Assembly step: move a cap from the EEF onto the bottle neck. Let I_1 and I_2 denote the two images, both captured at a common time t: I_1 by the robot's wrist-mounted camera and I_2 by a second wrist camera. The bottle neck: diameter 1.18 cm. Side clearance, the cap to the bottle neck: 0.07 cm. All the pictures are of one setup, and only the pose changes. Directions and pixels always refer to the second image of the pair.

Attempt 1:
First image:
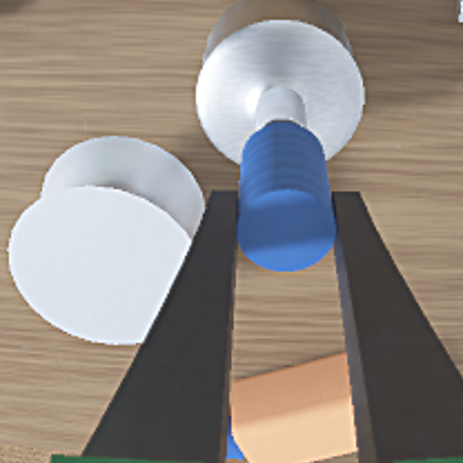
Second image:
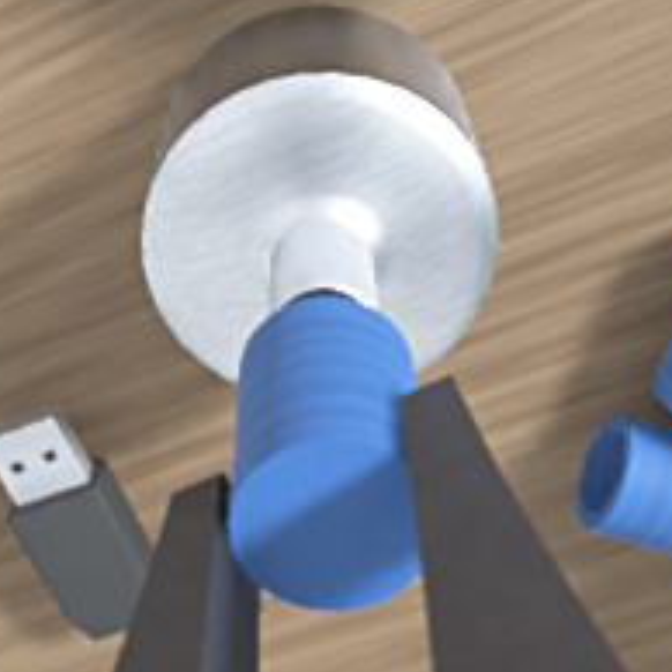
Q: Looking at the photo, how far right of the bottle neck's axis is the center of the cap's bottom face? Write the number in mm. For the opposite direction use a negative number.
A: 0.0

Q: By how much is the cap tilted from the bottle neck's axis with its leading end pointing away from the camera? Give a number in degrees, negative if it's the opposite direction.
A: 0
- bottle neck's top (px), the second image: [324, 336]
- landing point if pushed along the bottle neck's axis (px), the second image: [324, 336]
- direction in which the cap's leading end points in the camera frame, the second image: [0.02, -0.51, 0.86]

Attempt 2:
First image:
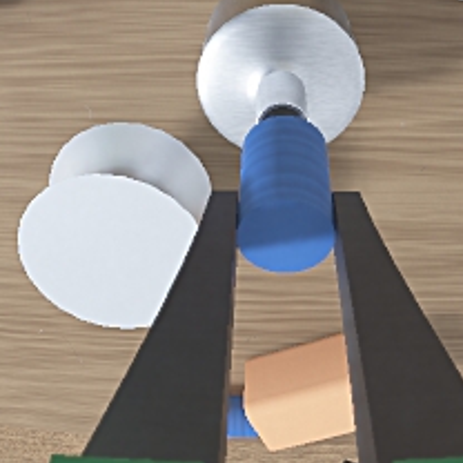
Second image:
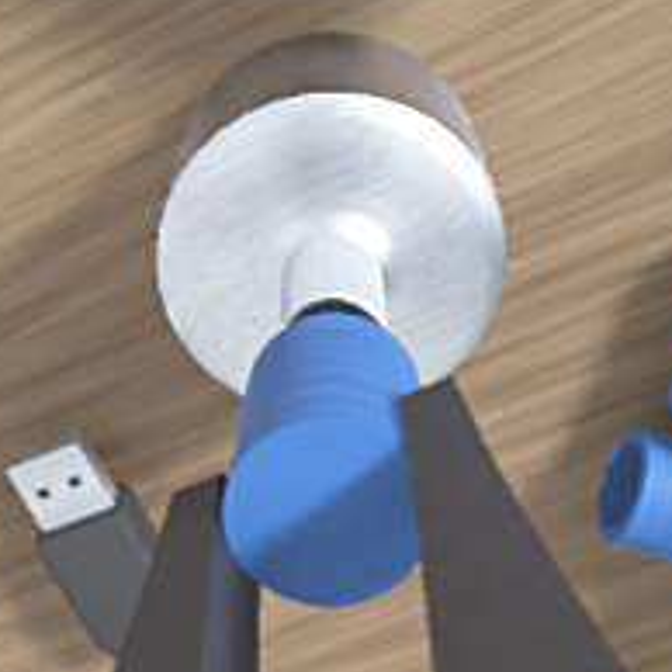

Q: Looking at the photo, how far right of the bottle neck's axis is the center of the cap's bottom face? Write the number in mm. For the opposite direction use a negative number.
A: -0.1

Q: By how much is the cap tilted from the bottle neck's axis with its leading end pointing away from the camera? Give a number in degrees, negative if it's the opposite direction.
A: 5
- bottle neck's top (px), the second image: [333, 346]
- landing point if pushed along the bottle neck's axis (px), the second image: [332, 348]
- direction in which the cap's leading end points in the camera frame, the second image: [0.07, -0.39, 0.92]

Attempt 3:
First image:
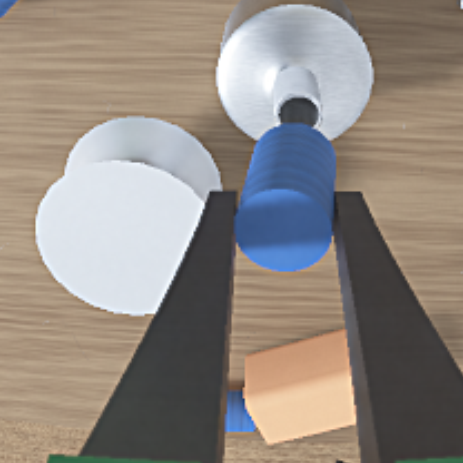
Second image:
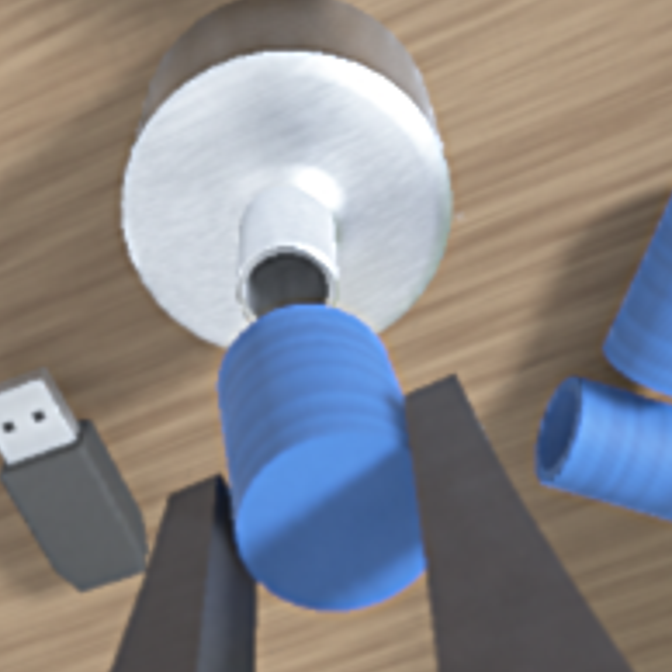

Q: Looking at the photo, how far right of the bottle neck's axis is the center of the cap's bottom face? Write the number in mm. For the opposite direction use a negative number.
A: 1.8

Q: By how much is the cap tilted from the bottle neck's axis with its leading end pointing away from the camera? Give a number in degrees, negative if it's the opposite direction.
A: 3
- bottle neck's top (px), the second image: [286, 291]
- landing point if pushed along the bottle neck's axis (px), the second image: [302, 285]
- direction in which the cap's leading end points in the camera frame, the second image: [-0.08, -0.47, 0.88]

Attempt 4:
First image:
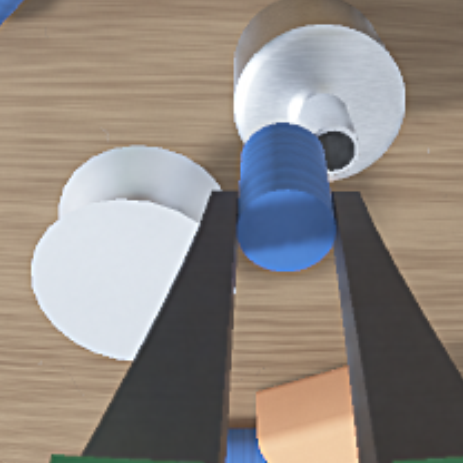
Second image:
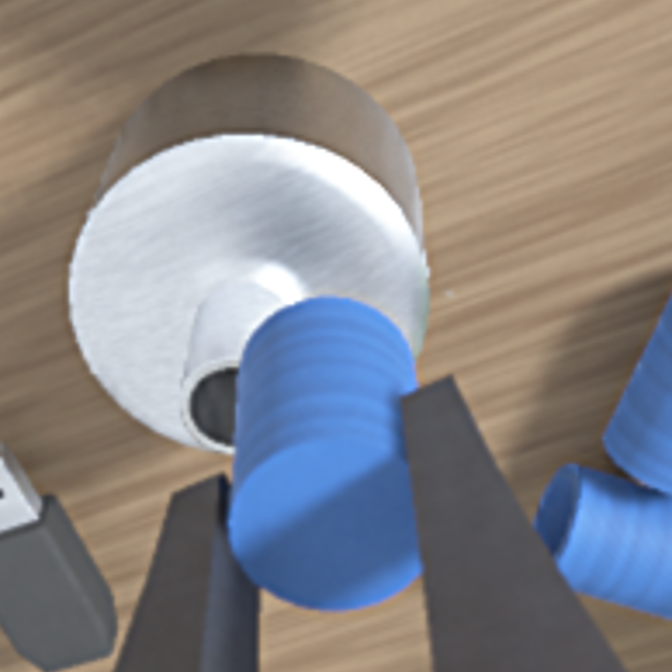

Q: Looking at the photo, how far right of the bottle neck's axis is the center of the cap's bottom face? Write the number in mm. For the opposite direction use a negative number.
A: 8.9

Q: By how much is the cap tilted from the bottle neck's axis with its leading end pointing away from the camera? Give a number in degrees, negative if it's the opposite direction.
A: 1
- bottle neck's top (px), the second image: [235, 407]
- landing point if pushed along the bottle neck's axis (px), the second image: [326, 363]
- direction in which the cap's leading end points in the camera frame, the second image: [0.02, -0.51, 0.86]

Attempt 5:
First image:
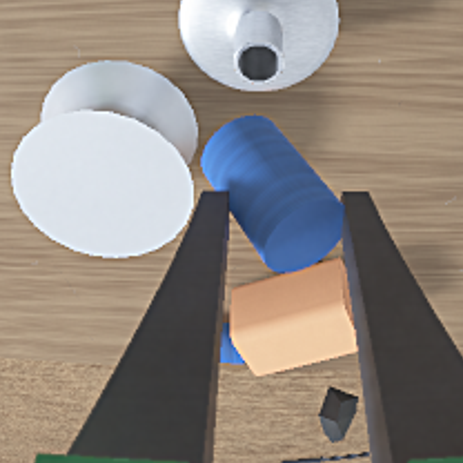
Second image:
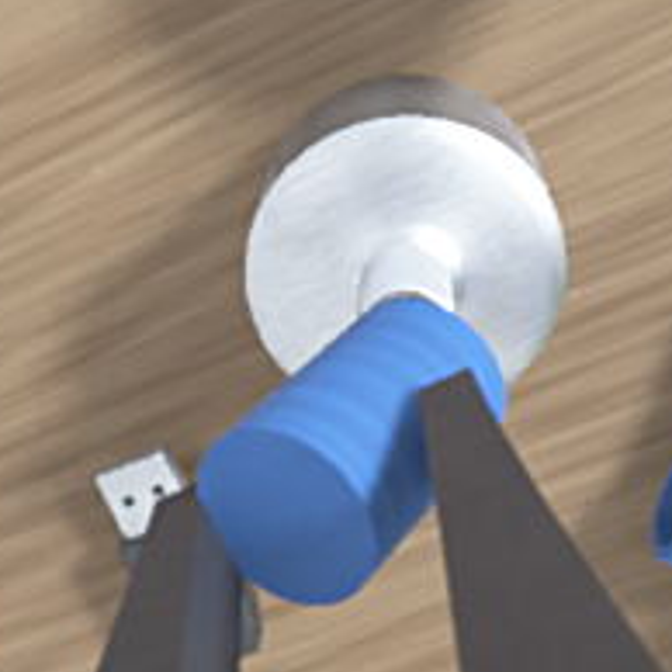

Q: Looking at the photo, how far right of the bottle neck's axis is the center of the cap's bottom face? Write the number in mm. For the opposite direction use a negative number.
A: 1.6

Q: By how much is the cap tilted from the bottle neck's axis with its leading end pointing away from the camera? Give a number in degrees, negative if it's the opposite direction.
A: -6
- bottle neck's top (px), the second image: [406, 336]
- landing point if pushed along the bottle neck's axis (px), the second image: [418, 287]
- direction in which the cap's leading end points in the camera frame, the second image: [0.53, -0.46, 0.71]
